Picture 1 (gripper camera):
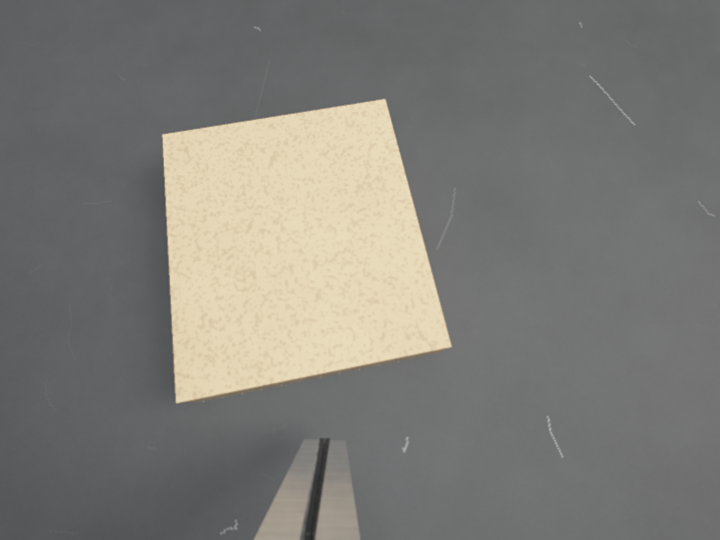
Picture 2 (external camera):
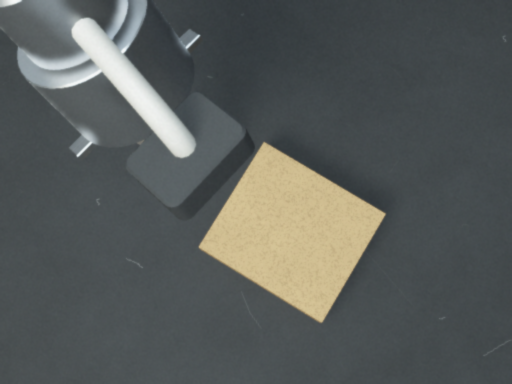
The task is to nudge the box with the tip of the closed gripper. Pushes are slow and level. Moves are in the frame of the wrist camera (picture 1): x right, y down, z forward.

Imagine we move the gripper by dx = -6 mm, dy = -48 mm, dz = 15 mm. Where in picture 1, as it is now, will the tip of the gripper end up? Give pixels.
[312, 291]

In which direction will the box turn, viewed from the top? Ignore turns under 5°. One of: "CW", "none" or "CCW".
none
